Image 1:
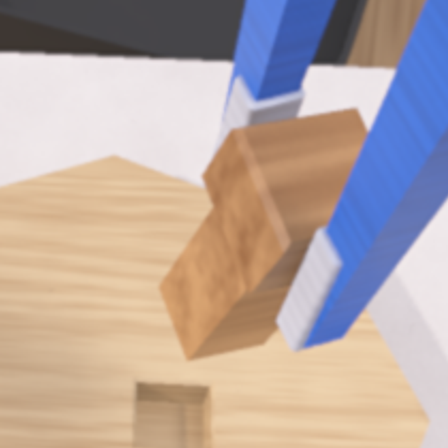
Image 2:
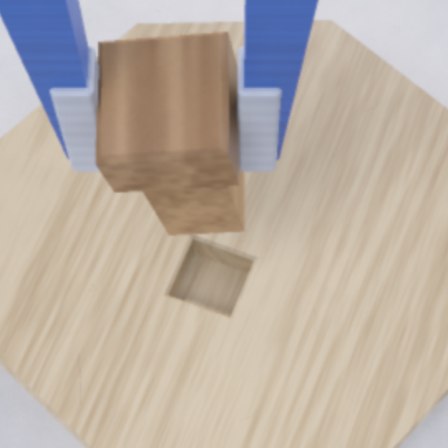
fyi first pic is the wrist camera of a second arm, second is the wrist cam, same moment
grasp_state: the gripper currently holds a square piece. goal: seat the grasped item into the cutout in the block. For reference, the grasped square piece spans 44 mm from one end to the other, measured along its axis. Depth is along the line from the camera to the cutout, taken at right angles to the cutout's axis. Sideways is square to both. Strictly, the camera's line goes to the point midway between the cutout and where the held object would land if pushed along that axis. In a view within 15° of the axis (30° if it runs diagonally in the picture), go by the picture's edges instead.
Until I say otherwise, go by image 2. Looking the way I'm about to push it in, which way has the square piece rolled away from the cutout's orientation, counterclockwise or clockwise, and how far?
Counterclockwise, 21.1°.

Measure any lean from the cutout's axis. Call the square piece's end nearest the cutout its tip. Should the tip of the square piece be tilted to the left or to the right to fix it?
The tip should be tilted to the left.

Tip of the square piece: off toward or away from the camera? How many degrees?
Away, 7.3°

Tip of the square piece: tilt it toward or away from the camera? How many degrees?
Toward, 7.3°
